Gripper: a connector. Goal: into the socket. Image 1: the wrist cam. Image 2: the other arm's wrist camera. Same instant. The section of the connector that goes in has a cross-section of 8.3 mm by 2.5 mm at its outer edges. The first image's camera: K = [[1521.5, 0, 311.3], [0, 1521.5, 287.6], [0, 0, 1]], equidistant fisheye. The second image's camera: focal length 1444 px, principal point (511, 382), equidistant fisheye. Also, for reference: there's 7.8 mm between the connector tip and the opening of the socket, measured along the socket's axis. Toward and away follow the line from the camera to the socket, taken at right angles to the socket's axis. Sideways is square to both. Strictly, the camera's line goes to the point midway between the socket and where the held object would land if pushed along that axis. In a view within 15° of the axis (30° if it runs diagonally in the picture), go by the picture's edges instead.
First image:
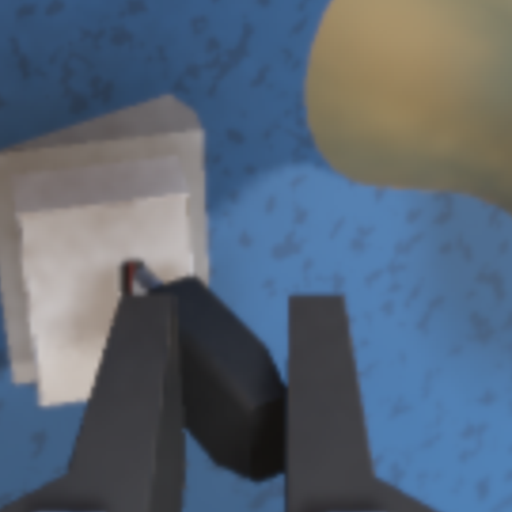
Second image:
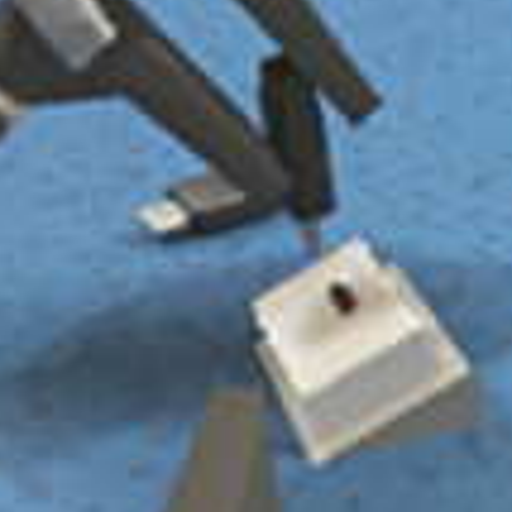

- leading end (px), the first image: (143, 299)
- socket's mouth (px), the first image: (134, 292)
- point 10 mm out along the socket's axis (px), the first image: (146, 344)
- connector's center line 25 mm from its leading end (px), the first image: (258, 426)
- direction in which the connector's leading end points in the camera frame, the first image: [-0.51, -0.47, 0.72]
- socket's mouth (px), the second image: (342, 298)
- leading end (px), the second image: (312, 243)
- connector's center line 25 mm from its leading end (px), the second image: (285, 82)
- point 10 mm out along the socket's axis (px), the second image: (312, 247)
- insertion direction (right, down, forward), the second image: [0.35, 0.67, 0.65]
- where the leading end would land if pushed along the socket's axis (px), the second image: (335, 283)
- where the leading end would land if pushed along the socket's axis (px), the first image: (134, 259)
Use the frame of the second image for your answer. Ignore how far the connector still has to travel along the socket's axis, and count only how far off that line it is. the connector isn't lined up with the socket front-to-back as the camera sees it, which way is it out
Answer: back, away from the camera
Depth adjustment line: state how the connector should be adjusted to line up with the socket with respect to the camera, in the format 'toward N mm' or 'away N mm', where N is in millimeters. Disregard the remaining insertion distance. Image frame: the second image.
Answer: toward 4.3 mm
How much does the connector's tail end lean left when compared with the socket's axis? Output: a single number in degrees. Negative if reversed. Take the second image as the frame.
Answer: -18.1
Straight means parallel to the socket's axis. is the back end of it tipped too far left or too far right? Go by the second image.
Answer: right
